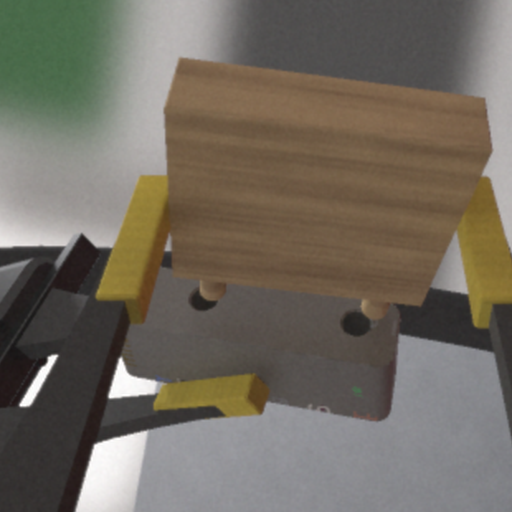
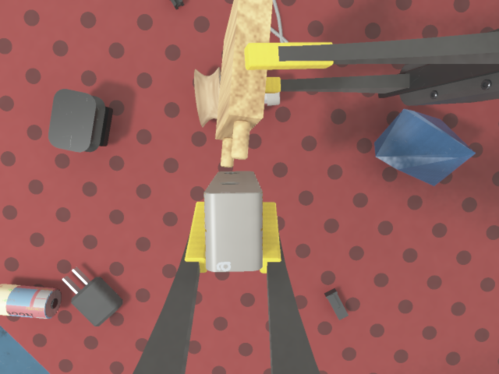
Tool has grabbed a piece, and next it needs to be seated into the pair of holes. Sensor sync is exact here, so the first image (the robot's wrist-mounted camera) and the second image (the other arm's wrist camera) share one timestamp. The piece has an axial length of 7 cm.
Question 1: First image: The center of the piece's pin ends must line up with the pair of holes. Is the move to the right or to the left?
left
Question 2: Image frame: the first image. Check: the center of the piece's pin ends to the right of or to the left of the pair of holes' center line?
right
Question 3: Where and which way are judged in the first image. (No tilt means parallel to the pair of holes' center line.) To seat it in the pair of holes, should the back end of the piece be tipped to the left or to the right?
left
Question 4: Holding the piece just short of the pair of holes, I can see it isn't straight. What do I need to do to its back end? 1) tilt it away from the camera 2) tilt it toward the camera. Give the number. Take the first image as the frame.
1
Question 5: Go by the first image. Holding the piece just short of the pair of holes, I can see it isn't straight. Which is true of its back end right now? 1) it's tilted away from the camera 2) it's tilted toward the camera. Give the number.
2
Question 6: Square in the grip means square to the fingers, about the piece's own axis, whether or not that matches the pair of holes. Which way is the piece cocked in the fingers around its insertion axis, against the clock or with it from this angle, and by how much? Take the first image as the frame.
With the clock, 2°
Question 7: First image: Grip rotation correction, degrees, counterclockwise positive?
+2°
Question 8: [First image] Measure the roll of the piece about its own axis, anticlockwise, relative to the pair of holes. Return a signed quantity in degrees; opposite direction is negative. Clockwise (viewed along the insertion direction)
9
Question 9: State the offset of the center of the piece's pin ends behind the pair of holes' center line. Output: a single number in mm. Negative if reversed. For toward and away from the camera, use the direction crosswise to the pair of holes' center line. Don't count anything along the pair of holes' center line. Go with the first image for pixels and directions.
-1.8
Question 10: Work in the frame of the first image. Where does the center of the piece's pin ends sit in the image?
x=293, y=299
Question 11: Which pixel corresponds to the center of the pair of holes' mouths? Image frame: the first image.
x=278, y=310
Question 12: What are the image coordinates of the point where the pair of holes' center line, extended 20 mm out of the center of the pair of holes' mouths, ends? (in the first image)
x=273, y=258
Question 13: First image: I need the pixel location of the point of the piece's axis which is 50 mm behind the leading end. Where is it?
x=318, y=171
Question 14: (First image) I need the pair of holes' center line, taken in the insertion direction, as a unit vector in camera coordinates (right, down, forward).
[0.03, 0.77, 0.64]
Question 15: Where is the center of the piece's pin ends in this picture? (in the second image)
x=232, y=163
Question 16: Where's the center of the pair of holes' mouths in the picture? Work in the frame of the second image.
x=231, y=177
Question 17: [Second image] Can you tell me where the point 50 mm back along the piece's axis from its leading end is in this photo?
x=241, y=55
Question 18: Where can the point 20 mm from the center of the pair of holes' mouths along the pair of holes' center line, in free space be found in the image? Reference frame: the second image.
x=230, y=131
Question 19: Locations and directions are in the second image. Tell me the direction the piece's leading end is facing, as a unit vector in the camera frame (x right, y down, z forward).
[-0.08, 1.00, -0.05]
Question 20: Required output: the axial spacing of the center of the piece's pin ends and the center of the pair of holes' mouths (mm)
6.1 mm
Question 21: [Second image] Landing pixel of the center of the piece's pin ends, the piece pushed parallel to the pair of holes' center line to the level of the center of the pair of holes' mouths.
x=232, y=176
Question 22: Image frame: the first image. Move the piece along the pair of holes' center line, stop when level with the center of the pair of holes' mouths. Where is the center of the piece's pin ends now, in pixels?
x=295, y=314
